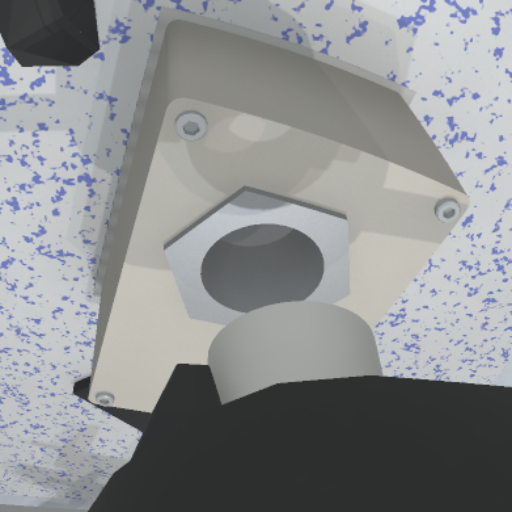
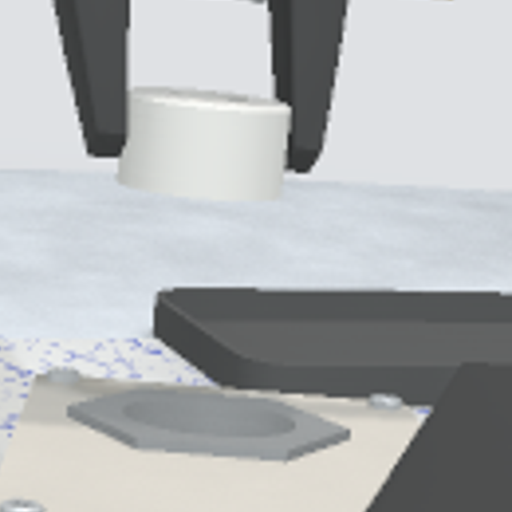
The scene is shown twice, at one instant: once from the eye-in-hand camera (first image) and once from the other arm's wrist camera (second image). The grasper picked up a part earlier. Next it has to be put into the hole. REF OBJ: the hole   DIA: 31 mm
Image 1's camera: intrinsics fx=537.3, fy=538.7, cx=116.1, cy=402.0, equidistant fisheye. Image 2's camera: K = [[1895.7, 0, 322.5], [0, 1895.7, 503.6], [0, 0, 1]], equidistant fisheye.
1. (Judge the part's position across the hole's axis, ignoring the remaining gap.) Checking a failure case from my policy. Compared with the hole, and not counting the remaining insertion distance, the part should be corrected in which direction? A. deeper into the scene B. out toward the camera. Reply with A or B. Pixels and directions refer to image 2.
B
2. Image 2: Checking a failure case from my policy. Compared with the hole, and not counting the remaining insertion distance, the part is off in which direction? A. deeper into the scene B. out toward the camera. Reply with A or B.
A
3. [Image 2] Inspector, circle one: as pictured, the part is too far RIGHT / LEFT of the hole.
Left
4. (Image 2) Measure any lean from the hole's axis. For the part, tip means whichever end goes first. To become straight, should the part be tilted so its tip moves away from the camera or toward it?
It should be tilted so its tip moves toward the camera.
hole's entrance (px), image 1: (262, 272)
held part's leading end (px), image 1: (292, 356)
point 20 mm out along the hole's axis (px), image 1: (271, 335)
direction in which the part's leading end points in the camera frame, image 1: [0.07, -0.87, 0.49]
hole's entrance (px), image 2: (209, 417)
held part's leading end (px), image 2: (198, 187)
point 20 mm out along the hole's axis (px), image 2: (219, 306)
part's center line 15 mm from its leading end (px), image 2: (207, 106)
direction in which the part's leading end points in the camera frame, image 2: [-0.11, 0.95, 0.28]
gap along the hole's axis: 39.0 mm
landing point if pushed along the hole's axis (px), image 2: (179, 396)
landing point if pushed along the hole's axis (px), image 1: (268, 217)
